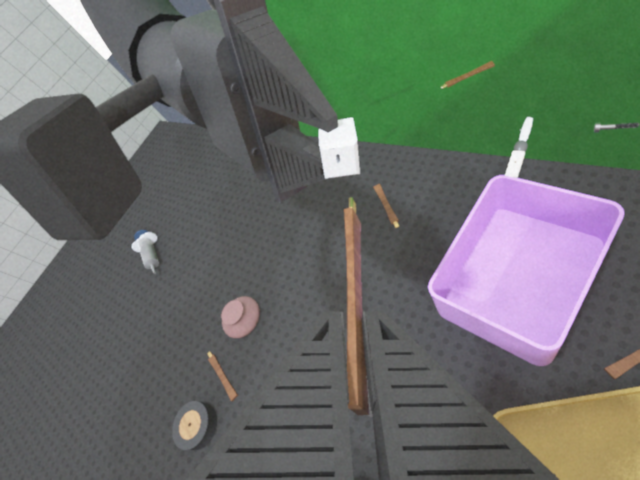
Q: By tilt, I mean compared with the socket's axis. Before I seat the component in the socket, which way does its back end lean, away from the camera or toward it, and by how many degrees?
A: Away from the camera, by 4.7 degrees.
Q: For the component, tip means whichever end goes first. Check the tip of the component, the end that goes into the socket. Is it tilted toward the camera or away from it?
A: Toward the camera
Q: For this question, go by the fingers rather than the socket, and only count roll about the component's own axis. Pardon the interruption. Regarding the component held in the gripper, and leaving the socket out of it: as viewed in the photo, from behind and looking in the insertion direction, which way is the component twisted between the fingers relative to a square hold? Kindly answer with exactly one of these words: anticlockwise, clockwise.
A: anticlockwise
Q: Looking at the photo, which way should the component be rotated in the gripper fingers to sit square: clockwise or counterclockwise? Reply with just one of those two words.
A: clockwise
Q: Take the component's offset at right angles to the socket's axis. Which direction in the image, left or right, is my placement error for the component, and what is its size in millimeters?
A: Right, 3 mm
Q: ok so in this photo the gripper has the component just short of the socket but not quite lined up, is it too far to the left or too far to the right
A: too far to the right
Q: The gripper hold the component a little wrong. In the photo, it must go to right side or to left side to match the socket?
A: Left side
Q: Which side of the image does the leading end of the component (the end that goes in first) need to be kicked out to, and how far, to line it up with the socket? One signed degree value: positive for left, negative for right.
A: 4.5°
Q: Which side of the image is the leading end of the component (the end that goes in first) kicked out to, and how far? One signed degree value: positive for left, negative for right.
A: -4.5°
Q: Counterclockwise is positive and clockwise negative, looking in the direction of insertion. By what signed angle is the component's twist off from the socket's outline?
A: +15.0°
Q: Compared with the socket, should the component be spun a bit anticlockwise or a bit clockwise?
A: clockwise
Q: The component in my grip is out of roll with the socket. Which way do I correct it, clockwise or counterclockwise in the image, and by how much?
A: Clockwise, by 15.0°.
